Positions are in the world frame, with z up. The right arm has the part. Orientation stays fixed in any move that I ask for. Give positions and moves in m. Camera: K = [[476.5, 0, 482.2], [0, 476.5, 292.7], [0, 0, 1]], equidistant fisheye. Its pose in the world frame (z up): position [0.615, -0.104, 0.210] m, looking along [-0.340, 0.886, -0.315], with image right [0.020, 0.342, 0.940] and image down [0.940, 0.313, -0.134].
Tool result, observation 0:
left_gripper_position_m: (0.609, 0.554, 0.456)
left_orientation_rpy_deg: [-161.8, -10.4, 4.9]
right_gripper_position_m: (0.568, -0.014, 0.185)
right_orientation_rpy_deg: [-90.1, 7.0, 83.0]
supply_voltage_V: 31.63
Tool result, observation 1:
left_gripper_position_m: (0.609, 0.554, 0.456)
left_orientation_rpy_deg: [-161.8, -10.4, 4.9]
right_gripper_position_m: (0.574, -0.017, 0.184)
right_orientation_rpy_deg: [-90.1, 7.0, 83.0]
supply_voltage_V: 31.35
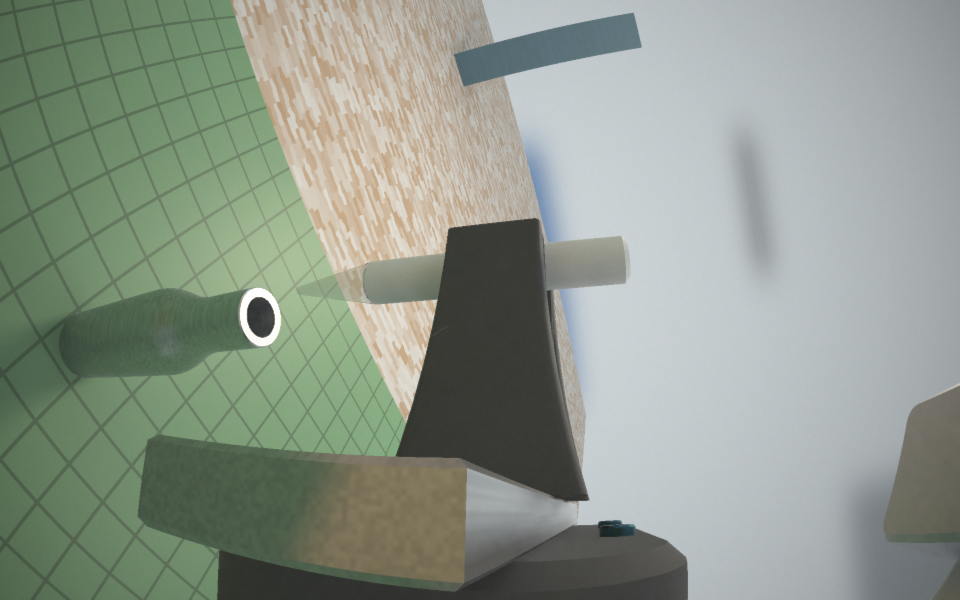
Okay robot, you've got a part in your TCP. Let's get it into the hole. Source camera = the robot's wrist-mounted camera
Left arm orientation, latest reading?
[-161.8, -10.4, 4.9]
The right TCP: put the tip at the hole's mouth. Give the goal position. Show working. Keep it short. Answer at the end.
Now at (0.574, -0.017, 0.184)
Move by (0.004, 0.004, -0.017)
x: 0.574 + 0.004 = 0.578
y: -0.017 + 0.004 = -0.013
z: 0.184 - 0.017 = 0.167
Final answer: (0.578, -0.013, 0.167)
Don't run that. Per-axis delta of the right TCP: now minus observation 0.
(0.006, -0.003, -0.001)
